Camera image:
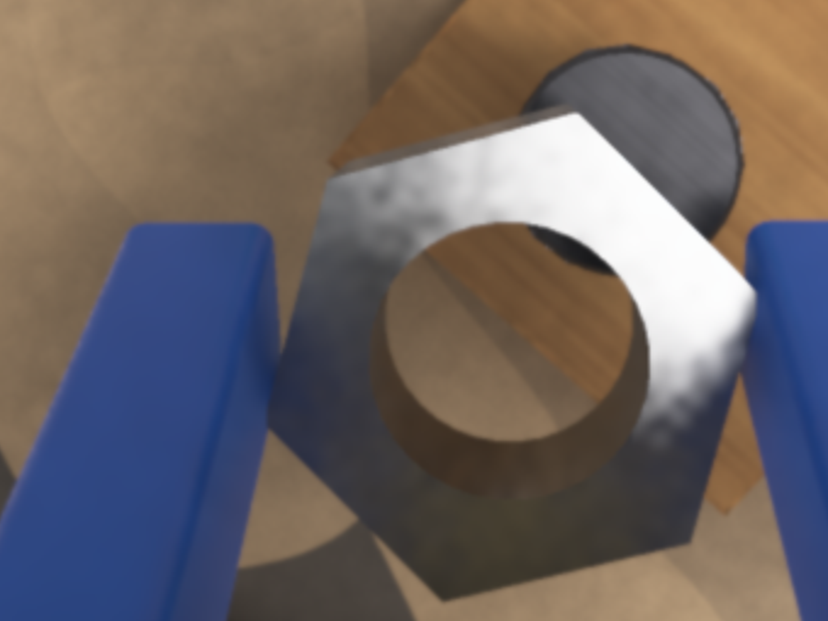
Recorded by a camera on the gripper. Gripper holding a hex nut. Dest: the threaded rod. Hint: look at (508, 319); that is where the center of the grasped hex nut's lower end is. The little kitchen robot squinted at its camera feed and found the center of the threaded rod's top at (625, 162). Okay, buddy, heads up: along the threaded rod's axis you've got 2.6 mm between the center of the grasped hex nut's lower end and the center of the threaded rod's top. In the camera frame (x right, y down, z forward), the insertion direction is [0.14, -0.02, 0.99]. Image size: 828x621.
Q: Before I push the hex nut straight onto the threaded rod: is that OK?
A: No. Tilt the hex nut's tail end 3° left and 2° up in the image, pivoting on its leading end. Move the hex nut 0.0095 m right and 0.0129 m up in the image. Then slide it straight on.
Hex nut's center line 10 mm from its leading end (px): (508, 342)
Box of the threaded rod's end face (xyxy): [516, 54, 736, 271]
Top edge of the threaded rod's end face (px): (625, 53)
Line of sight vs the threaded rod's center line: 2°
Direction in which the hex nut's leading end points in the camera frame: [0.08, -0.06, 1.00]
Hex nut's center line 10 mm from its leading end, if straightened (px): (500, 337)
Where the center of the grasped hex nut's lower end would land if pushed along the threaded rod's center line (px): (510, 315)
